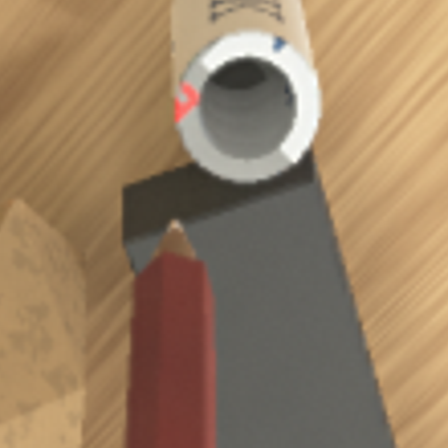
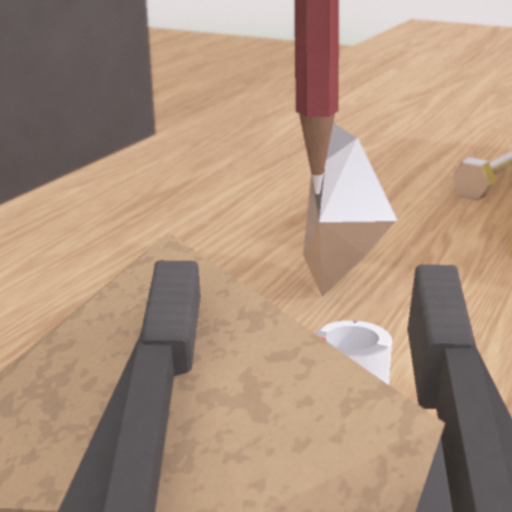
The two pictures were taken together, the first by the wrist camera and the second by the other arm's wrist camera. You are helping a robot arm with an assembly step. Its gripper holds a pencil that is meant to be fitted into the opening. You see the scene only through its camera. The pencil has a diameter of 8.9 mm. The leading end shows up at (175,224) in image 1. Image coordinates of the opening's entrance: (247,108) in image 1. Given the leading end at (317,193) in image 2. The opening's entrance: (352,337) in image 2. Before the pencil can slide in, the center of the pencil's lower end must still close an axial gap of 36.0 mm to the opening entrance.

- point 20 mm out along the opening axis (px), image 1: (255,168)
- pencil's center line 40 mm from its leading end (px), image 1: (171,391)
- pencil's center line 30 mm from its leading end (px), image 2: (316,45)
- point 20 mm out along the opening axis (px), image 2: (356,257)
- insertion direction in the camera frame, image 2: [-0.02, 0.87, 0.49]
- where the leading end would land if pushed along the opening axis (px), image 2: (314,343)
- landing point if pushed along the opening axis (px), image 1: (170,110)

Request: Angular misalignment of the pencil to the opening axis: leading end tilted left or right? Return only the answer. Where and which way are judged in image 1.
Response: right

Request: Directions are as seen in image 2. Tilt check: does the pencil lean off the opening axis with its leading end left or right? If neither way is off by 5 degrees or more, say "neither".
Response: neither
